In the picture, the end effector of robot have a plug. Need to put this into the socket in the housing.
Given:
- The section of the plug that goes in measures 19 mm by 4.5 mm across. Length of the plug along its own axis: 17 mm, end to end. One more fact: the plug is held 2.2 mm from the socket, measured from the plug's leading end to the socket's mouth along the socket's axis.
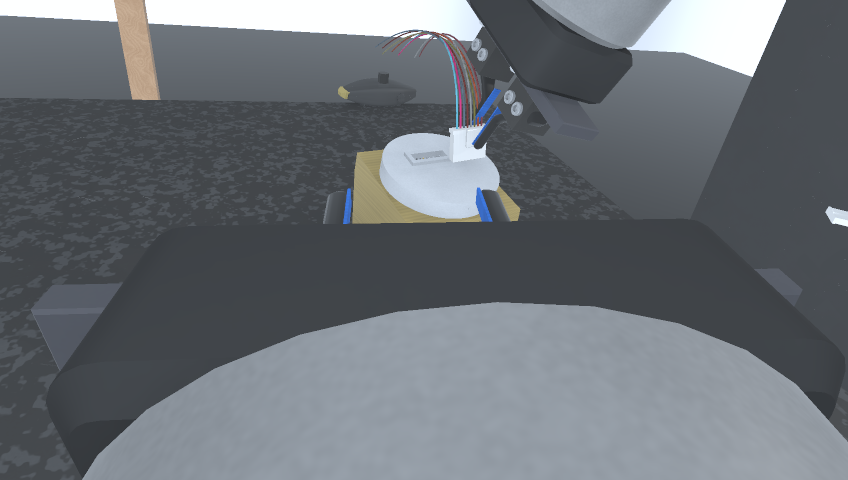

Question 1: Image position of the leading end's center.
(467, 158)

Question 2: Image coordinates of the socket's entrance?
(429, 155)

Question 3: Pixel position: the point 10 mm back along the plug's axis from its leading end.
(468, 140)

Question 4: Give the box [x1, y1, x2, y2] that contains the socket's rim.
[410, 150, 447, 159]

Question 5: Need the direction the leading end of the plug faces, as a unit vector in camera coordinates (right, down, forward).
[-0.01, 0.85, 0.53]

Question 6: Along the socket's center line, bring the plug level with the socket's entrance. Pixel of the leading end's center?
(466, 162)

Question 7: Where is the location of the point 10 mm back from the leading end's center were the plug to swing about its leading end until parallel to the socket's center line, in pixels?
(472, 142)

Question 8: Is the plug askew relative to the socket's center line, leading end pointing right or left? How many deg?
13° right

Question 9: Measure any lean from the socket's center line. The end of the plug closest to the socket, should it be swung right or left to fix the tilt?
It should be swung left.

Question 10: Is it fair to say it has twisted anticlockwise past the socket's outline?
No

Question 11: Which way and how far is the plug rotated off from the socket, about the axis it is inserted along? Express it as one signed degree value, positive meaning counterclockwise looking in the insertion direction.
-7°

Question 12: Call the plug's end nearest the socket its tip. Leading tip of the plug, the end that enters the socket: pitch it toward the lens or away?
Away

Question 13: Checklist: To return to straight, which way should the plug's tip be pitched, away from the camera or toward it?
The tip should be pitched 8° away from the camera.

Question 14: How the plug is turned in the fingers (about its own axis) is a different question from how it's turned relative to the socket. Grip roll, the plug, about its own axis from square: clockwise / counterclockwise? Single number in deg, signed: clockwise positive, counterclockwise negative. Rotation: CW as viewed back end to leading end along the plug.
-2
